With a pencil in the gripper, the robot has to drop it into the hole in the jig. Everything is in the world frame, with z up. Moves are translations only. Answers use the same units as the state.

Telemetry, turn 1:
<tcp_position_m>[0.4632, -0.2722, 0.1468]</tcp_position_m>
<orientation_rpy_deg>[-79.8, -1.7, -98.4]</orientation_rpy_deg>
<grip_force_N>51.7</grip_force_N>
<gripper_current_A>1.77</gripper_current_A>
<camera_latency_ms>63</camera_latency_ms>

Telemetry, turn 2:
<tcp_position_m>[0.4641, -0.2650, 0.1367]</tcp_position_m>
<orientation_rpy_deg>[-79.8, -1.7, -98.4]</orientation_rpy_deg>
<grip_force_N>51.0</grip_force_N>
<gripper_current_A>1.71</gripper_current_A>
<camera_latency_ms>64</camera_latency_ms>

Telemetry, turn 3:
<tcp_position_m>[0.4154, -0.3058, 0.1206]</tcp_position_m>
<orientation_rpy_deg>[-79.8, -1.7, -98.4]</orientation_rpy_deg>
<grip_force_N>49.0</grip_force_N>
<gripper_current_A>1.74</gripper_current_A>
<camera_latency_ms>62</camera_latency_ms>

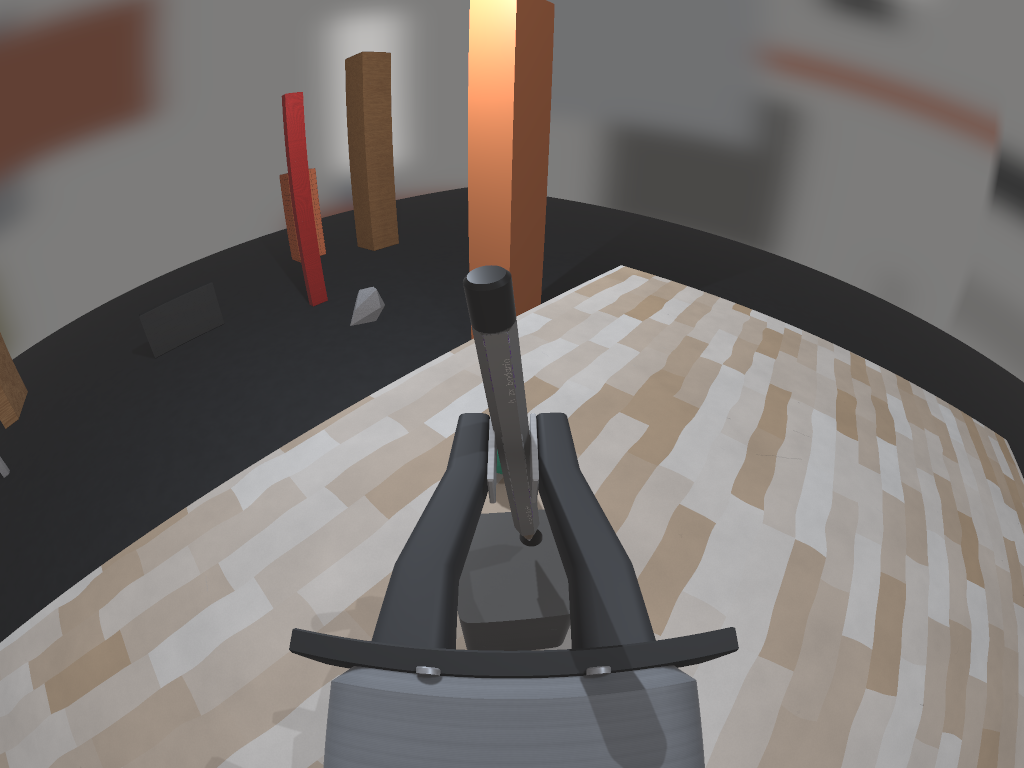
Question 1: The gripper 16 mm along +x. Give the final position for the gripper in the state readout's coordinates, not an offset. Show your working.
Now at [0.4154, -0.3058, 0.1206]
Move by [0.0160, 0.0000, 0.0000]
x: 0.4154 + 0.0160 = 0.4314
y: -0.3058 + 0.0000 = -0.3058
z: 0.1206 + 0.0000 = 0.1206
Final answer: [0.4314, -0.3058, 0.1206]
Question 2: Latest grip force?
49.0 N
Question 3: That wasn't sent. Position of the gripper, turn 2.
[0.4641, -0.2650, 0.1367]
